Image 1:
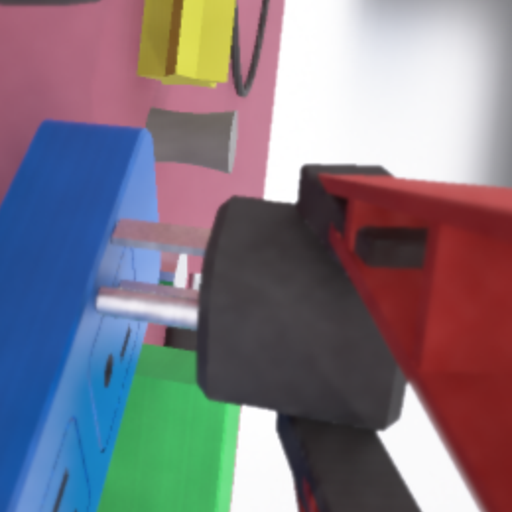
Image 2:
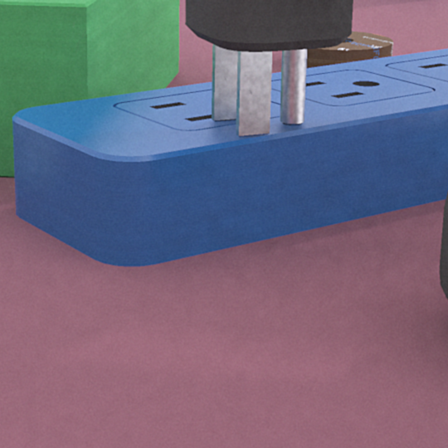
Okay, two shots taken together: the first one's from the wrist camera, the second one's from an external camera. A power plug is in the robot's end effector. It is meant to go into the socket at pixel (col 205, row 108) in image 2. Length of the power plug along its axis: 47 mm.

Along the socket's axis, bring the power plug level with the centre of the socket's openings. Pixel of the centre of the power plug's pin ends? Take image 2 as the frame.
(264, 126)
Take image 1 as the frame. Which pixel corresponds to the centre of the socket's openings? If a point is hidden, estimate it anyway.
(116, 344)
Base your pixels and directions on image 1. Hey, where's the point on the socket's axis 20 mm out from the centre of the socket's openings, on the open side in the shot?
(227, 362)
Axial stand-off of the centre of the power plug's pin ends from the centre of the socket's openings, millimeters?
0.2 mm
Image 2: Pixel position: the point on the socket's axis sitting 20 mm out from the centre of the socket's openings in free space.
(207, 10)
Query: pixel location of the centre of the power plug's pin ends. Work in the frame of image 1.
(107, 278)
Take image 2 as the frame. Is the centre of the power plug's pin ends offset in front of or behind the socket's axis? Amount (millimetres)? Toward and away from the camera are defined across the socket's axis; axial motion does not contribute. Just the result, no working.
14.5 mm in front
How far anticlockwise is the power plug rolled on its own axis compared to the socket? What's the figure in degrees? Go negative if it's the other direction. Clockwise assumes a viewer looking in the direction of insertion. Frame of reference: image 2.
-14
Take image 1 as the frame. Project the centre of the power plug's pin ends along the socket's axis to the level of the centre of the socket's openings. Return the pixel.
(106, 278)
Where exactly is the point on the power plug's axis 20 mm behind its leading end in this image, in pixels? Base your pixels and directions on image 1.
(227, 296)
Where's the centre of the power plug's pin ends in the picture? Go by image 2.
(264, 125)
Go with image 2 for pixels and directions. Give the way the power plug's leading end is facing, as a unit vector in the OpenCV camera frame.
[0.00, 0.94, 0.33]
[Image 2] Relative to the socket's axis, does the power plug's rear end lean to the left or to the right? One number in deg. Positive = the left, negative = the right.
0
